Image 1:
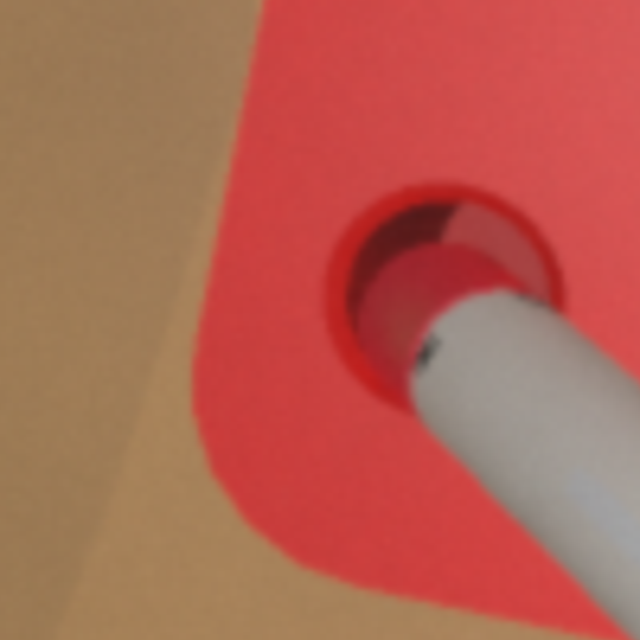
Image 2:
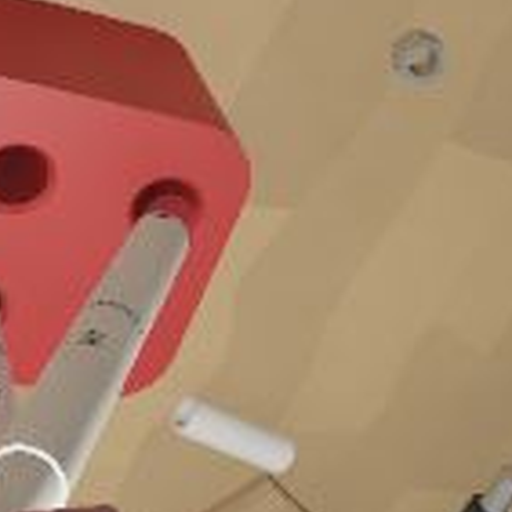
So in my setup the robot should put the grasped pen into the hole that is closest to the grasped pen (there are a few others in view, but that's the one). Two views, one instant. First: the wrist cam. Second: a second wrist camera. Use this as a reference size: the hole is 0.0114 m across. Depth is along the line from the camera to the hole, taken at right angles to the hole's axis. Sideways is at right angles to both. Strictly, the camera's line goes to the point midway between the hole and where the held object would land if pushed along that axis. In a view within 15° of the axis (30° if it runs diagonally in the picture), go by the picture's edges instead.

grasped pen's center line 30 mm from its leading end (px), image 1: [610, 480]
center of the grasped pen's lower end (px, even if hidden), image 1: [436, 318]
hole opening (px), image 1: [445, 301]
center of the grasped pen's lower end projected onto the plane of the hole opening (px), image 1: [446, 313]
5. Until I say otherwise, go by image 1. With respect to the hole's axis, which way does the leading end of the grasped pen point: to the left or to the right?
left
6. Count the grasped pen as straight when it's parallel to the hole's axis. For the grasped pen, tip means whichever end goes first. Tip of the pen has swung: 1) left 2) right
1
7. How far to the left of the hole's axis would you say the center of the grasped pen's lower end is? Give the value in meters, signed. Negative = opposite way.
-0.0001
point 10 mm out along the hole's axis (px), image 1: [417, 314]
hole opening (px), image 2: [166, 211]
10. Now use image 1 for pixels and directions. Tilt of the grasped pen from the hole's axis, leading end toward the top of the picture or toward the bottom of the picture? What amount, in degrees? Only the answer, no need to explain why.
up, 12 deg
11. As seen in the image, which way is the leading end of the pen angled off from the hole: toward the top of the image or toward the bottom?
top
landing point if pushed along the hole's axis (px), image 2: [166, 208]
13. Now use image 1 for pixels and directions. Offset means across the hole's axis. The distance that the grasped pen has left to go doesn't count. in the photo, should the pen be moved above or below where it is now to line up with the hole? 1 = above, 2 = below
1
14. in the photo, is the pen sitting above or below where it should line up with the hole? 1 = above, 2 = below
2
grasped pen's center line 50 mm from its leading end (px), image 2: [110, 330]
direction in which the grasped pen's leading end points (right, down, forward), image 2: [0.29, -0.39, 0.88]
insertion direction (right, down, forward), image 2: [-0.12, -0.61, 0.79]
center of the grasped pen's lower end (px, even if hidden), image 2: [171, 219]
